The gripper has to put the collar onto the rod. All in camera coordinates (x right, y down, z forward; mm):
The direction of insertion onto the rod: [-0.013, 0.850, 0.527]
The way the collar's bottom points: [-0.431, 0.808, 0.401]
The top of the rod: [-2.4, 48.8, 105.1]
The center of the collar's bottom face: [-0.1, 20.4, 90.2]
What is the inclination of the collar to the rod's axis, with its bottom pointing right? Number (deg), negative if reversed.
-25

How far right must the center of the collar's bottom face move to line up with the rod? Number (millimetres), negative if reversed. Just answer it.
-1.9

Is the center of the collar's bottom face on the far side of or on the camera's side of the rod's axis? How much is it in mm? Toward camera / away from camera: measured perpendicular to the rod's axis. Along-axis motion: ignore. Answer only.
Far side, 2.3 mm

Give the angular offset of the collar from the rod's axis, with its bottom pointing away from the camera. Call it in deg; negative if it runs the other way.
-5
